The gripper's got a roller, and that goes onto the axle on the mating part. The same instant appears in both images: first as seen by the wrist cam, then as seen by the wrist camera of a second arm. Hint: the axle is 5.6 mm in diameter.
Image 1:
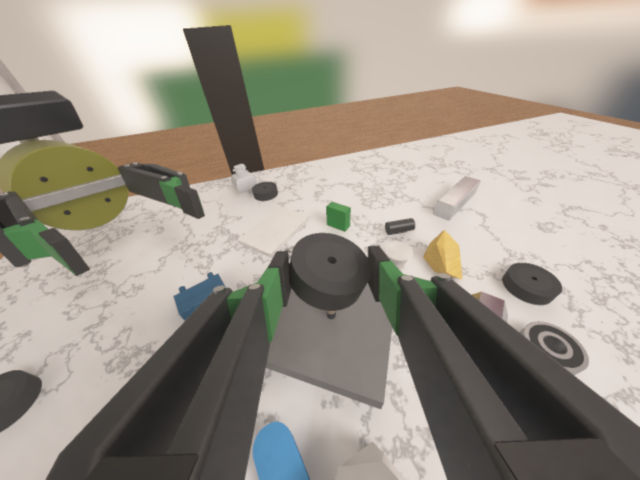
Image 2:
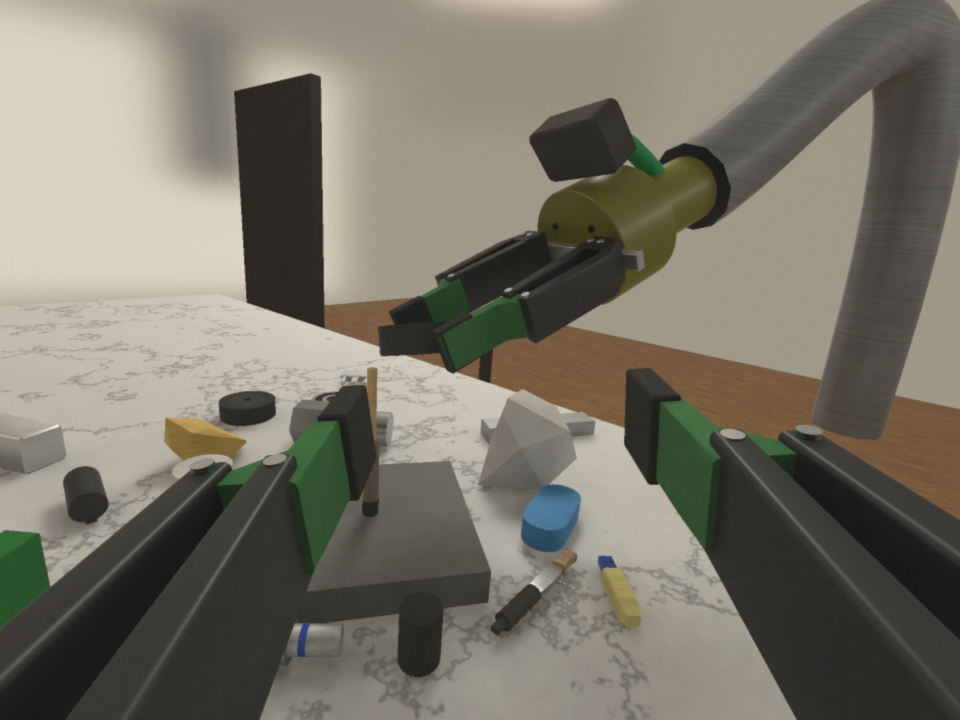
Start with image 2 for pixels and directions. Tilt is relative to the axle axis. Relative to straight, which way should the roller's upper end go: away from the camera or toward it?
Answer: Its upper end should go toward the camera.

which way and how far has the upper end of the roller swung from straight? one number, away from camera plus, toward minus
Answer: +14.5°

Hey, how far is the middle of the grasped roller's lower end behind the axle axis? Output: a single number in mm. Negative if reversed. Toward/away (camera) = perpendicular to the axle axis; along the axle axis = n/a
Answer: 9.8

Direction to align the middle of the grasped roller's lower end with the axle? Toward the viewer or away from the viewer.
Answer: toward

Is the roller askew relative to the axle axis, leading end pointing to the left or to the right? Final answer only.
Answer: right

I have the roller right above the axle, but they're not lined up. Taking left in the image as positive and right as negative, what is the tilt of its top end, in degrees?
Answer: 5.6°

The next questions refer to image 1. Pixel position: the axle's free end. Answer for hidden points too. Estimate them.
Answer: (328, 252)

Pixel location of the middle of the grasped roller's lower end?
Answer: (325, 277)

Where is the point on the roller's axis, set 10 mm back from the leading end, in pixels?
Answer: (329, 267)

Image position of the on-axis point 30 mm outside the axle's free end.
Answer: (326, 220)

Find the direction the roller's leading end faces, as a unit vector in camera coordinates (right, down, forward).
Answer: [-0.21, 0.72, 0.66]

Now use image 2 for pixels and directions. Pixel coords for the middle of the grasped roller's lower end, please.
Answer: (422, 353)

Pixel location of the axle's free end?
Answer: (372, 368)

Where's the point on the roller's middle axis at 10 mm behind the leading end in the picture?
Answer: (421, 336)

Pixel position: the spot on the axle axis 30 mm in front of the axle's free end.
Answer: (373, 315)

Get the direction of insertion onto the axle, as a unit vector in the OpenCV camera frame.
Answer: [-0.07, 0.96, 0.27]

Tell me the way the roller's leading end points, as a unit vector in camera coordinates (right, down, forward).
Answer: [0.06, 1.00, 0.04]

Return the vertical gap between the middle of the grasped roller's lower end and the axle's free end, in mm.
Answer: 7.0

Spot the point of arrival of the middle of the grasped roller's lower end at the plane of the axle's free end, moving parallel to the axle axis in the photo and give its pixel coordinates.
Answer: (422, 364)

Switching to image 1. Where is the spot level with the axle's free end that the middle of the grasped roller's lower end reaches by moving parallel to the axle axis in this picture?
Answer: (326, 283)

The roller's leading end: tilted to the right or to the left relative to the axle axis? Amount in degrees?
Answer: 15.5 degrees left

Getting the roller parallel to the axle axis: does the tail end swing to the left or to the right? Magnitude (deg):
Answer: 15.5 degrees left
